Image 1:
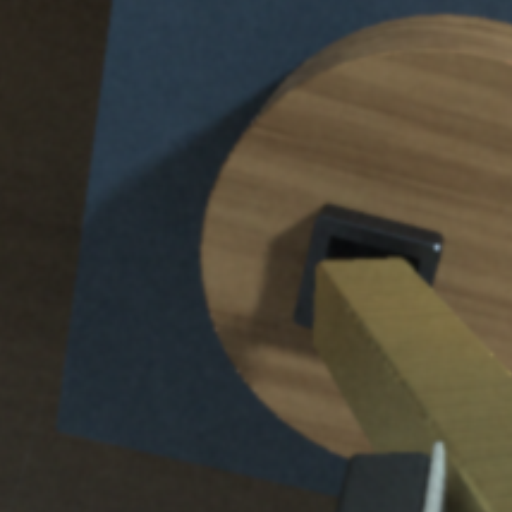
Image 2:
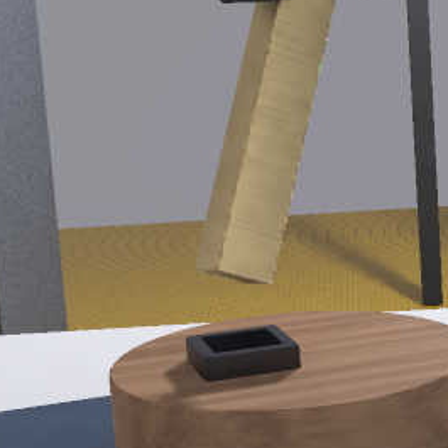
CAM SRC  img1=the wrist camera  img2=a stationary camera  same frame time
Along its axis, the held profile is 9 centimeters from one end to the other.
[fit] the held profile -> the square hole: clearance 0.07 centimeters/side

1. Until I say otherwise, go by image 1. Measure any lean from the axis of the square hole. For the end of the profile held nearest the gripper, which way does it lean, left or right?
right
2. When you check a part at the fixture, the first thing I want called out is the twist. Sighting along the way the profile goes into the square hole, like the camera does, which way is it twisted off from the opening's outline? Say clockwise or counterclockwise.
counterclockwise
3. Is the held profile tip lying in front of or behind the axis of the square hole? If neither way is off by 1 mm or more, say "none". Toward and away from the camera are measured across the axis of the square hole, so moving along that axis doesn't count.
In front
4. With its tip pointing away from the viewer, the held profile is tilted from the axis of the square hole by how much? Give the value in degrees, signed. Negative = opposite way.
15
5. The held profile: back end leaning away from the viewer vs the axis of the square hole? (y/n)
No
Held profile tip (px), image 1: [360, 303]
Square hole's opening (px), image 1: [366, 287]
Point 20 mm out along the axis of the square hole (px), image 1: [347, 344]
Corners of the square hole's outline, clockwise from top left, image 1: [330, 234], [421, 258], [400, 337], [311, 314]
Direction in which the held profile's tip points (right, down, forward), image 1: [-0.39, -0.27, 0.88]
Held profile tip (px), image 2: [232, 277]
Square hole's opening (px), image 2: [241, 340]
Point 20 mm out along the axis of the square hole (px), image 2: [235, 257]
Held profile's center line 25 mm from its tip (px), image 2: [255, 176]
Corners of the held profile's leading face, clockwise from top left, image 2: [192, 269], [216, 269], [274, 284], [248, 284]
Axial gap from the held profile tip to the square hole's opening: 14.5 mm
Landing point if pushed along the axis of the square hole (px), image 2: [237, 336]
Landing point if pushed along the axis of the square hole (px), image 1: [372, 264]
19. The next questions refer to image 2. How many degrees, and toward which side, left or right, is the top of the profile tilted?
17 degrees, right
